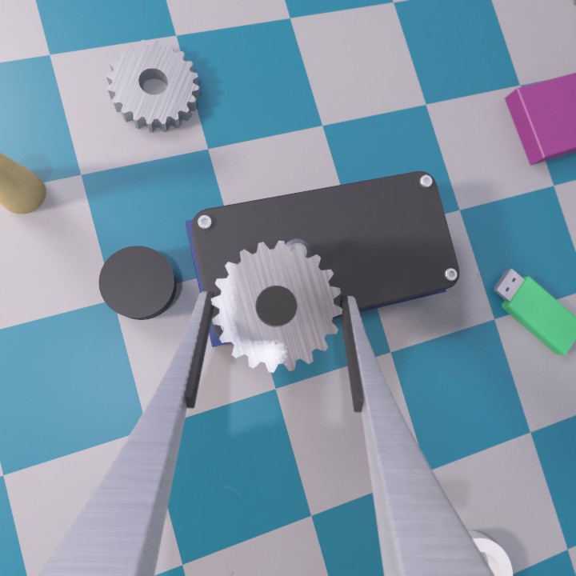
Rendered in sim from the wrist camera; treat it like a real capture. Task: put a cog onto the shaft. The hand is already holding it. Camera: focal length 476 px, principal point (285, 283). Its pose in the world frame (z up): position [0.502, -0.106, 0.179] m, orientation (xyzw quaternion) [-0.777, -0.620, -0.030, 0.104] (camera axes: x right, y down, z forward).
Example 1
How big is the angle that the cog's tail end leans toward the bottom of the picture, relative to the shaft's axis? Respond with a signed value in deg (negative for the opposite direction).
5

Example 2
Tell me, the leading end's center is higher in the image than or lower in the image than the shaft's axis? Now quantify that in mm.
Lower, 21 mm

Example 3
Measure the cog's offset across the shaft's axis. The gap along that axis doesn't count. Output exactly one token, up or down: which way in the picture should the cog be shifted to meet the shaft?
up

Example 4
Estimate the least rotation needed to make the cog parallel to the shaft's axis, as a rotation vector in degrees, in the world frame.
[-13, -2, 0]

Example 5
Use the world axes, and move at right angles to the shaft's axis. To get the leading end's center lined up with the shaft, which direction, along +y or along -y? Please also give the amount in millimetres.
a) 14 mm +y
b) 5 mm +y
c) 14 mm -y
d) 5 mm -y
a

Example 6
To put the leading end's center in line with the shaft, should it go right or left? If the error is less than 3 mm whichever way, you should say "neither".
Right

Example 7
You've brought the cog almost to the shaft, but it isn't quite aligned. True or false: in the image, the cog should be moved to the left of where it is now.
False

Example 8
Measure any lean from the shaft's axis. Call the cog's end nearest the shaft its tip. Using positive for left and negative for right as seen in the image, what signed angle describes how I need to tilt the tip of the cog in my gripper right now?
12°

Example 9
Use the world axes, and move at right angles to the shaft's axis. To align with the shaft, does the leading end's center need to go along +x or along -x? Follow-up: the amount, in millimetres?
-x, 18 mm

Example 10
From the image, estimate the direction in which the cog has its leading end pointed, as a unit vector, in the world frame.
[-0.04, 0.23, -0.97]

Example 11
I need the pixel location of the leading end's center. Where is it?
(277, 305)

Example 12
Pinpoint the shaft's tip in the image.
(298, 251)

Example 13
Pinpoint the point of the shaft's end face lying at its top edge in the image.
(298, 243)

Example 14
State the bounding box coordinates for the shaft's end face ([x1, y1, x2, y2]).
[289, 243, 306, 260]

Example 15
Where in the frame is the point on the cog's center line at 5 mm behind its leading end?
(277, 306)

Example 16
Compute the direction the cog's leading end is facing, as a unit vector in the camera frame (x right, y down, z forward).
[0.04, 0.04, 1.00]

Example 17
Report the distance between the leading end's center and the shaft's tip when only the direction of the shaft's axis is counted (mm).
12 mm

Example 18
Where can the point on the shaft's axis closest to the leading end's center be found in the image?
(305, 244)

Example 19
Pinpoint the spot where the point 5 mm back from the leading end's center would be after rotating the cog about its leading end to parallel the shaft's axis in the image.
(280, 304)
